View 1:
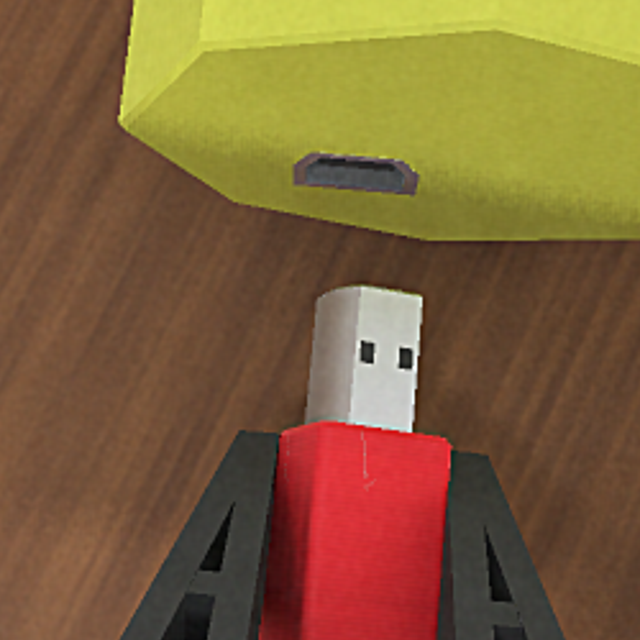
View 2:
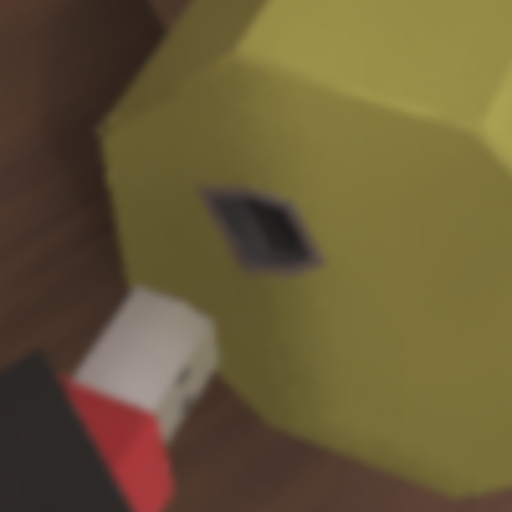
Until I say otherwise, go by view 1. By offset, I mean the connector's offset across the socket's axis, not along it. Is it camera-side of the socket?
No.
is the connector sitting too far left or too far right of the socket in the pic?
too far right
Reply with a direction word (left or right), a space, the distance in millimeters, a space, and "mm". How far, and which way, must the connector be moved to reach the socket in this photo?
left 2.6 mm
